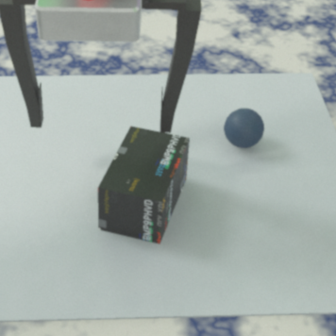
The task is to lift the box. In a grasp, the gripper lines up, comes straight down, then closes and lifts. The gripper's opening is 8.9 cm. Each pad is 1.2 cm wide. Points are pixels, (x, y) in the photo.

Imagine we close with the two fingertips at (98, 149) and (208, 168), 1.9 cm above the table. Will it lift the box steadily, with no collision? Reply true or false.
true
